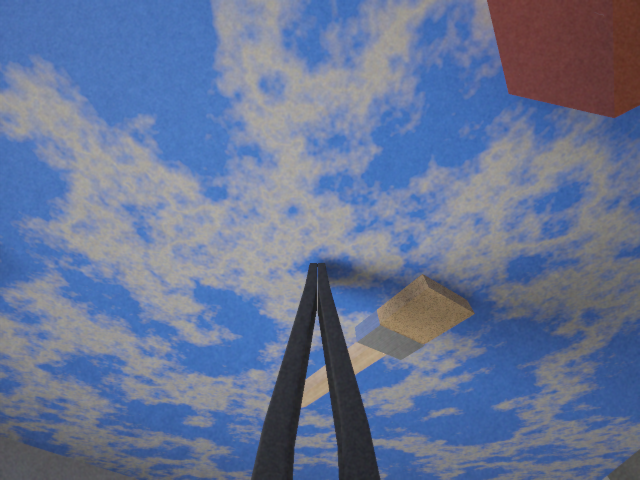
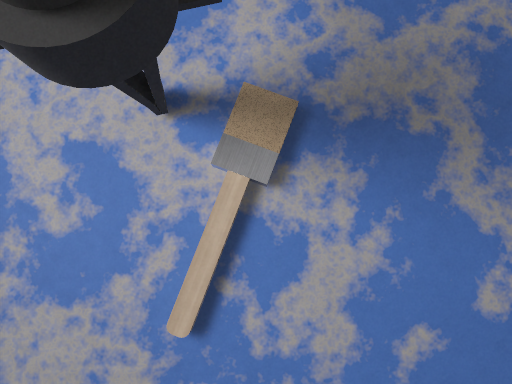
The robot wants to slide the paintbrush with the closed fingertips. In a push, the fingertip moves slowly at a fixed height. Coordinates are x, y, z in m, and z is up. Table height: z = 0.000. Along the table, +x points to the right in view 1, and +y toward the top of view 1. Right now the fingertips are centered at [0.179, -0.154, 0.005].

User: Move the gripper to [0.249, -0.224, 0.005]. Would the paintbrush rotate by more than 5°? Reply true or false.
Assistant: true
